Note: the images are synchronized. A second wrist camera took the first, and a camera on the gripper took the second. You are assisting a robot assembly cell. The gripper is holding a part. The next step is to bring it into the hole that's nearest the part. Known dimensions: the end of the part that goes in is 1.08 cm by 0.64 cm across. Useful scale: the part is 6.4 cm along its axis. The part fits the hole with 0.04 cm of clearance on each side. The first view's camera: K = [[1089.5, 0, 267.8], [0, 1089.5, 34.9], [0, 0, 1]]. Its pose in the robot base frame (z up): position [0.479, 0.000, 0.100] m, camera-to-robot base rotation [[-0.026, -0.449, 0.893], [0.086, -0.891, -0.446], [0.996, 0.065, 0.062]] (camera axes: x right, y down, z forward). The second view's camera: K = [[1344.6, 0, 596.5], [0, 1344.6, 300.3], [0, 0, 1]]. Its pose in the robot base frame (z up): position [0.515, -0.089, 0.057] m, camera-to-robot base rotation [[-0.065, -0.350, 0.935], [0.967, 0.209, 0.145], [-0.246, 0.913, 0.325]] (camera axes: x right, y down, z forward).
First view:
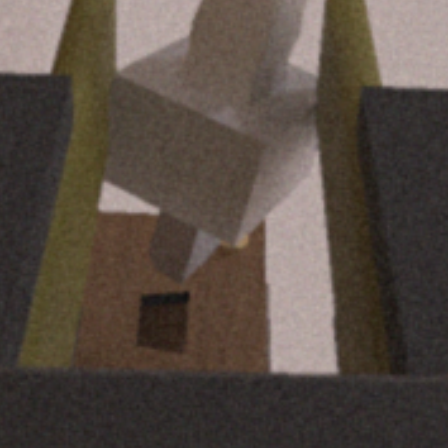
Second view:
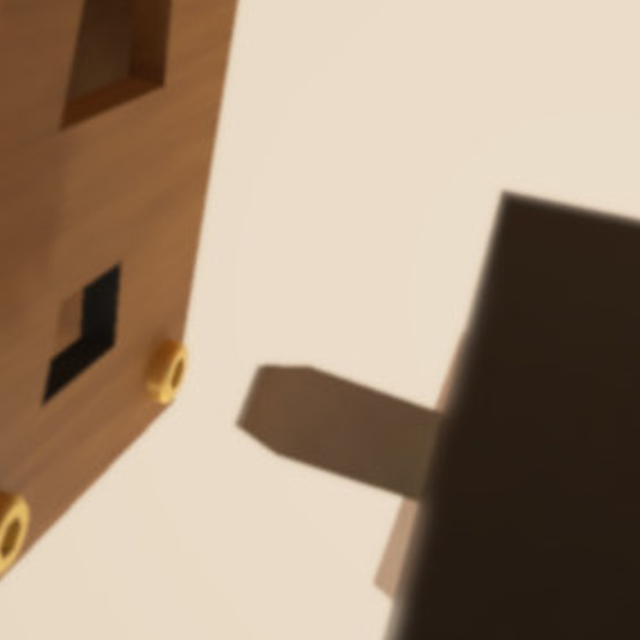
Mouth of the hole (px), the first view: [163, 320]
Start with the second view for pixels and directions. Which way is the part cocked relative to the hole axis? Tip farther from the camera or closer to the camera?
Closer
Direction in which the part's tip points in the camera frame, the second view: [-0.90, -0.35, -0.27]
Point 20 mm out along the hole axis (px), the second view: [364, 402]
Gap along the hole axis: 12 mm
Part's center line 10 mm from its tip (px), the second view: [382, 441]
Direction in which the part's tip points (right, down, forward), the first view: [-0.27, 0.89, 0.36]
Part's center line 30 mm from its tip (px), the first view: [232, 78]
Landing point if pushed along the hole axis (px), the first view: [175, 322]
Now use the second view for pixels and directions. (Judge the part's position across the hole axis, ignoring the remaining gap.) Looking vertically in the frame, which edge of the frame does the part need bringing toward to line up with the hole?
The top edge
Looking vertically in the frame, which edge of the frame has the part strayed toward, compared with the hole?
The bottom edge
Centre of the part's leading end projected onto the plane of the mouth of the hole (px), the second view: [82, 351]
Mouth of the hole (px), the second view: [86, 328]
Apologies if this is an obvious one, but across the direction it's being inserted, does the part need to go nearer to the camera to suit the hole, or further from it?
nearer
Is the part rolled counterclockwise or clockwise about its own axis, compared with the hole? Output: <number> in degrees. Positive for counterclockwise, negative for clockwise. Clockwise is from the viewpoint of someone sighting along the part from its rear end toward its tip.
-27.7
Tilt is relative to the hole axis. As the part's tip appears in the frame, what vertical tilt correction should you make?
Tip tilted down
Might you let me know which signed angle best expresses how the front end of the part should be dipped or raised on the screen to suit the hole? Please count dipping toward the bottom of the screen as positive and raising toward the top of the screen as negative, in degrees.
+4.2°
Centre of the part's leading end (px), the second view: [248, 395]
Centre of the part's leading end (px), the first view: [178, 265]
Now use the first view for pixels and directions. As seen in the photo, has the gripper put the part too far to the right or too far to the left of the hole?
It has put it too far to the right.
